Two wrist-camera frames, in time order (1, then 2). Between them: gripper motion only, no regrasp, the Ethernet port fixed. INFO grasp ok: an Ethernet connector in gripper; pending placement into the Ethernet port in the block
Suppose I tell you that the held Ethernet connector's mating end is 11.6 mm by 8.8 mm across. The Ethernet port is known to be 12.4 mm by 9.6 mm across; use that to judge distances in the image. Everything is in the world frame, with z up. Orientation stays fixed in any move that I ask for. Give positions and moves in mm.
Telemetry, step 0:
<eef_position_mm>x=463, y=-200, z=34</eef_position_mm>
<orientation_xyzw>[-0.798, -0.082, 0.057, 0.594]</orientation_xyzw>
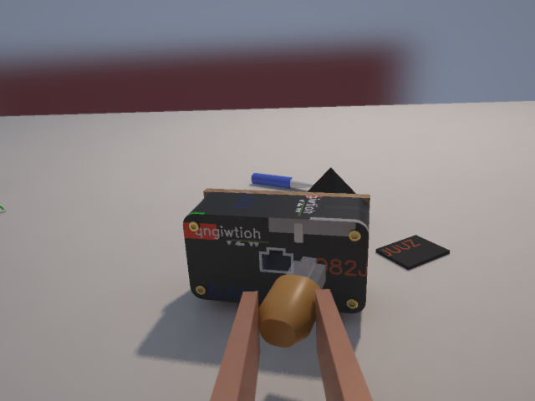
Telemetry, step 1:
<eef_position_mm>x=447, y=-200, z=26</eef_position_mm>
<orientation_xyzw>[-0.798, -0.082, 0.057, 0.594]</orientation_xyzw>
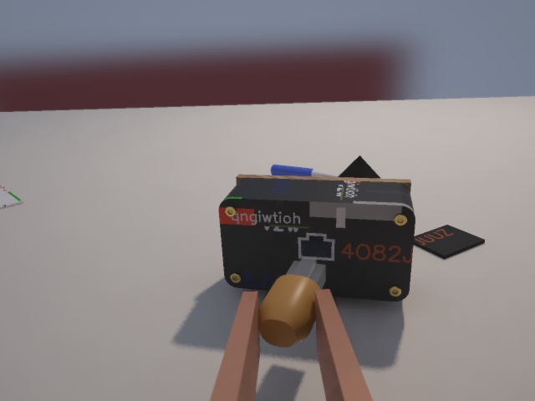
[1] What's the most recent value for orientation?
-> [-0.798, -0.082, 0.057, 0.594]

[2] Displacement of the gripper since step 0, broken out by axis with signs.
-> x=-16, y=0, z=-8
